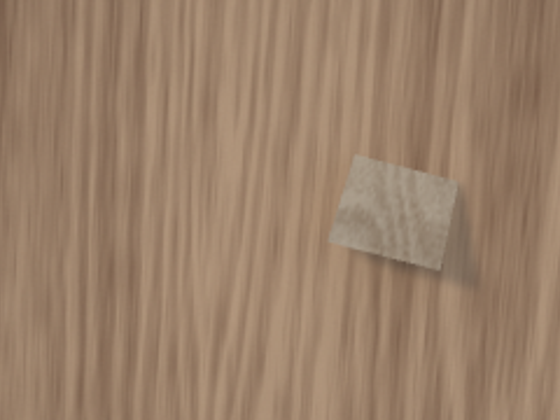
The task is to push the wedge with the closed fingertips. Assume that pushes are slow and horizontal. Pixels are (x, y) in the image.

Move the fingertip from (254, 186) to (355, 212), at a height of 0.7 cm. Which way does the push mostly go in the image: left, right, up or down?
right

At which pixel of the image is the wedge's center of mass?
(393, 222)

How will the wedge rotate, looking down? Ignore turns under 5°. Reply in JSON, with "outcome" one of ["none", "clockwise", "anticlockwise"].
{"outcome": "none"}
